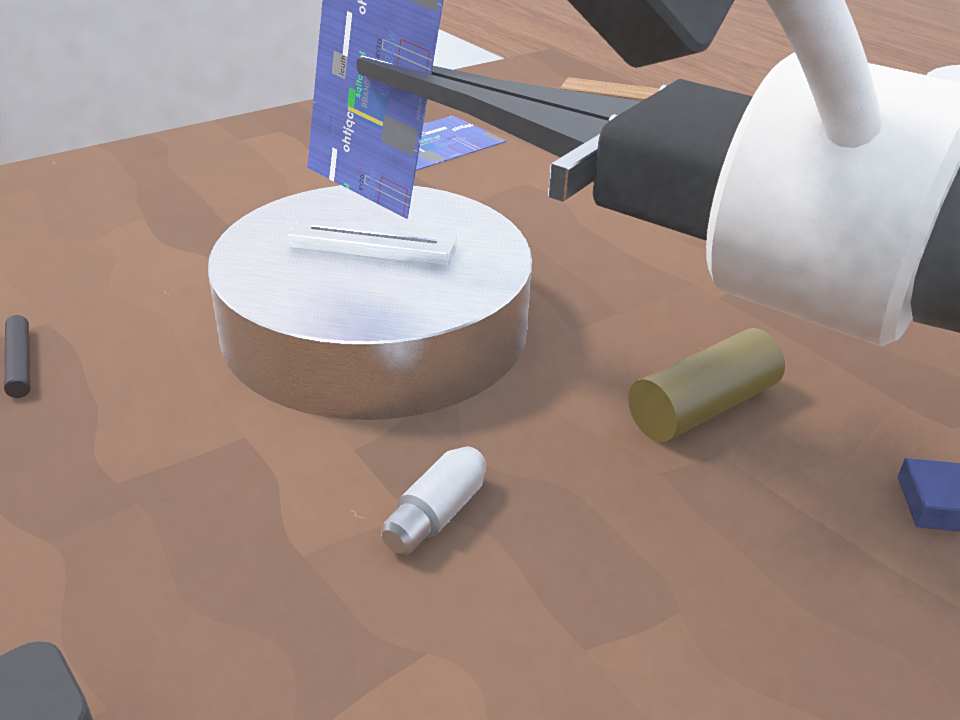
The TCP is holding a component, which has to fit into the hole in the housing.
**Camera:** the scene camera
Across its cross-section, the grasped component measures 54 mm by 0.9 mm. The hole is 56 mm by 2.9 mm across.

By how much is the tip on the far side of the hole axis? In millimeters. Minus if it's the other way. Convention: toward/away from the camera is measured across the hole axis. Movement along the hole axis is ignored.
-8
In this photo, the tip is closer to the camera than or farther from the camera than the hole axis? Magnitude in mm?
Closer, 8 mm
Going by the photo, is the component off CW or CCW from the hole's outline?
It's off 24° CW.
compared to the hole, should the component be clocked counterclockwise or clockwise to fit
counterclockwise
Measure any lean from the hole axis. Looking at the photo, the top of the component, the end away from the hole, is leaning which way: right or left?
right
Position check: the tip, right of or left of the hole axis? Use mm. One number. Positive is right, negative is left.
-6
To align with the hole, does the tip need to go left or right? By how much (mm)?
Right, 6 mm
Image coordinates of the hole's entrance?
(372, 234)
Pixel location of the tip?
(356, 192)
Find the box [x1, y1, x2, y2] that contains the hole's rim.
[309, 225, 436, 243]
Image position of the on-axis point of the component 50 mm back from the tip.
(371, 72)
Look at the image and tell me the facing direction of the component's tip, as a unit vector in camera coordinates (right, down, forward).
[-0.19, 0.80, 0.56]
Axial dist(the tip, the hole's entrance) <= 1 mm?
No
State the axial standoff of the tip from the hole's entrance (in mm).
23 mm
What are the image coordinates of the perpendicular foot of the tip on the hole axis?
(370, 183)
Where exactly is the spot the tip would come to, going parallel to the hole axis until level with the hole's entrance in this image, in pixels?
(358, 243)
